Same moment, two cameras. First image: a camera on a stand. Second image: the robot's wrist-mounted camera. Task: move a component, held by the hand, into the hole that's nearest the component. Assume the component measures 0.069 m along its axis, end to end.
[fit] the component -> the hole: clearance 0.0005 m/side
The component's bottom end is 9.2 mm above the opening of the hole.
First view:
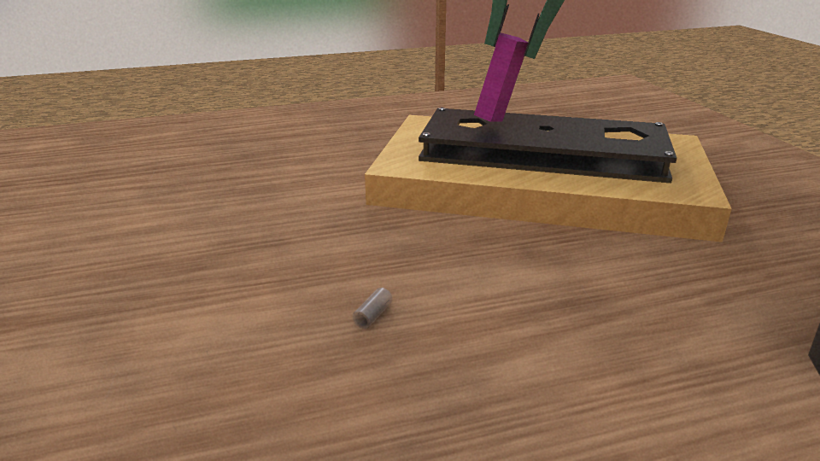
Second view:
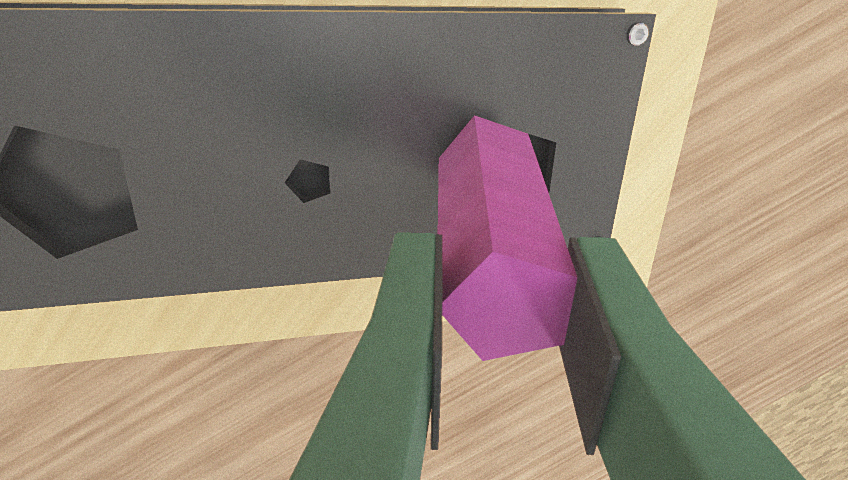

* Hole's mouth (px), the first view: x=471, y=122
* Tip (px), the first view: x=487, y=116
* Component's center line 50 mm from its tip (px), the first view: x=505, y=60
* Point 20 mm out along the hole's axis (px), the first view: x=472, y=101
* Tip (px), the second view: x=486, y=159
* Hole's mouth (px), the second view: x=518, y=169
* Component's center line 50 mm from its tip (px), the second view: x=501, y=253
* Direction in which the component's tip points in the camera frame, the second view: [0.03, -0.54, 0.84]
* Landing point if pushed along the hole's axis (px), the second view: x=477, y=149
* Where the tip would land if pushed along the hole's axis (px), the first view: x=486, y=126
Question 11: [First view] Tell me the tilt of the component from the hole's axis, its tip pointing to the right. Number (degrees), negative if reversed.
-14.6
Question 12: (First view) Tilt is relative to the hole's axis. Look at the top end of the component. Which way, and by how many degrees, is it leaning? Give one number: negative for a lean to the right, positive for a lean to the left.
-14.6°
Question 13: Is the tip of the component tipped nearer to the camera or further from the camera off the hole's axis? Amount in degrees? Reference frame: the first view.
Nearer, 3.5 degrees
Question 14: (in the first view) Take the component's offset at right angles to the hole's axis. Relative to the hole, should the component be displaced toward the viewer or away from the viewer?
Away from the viewer
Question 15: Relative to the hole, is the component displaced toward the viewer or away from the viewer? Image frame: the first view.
Toward the viewer
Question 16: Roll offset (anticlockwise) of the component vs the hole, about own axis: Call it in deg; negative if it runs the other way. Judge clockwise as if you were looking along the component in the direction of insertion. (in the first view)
1.3
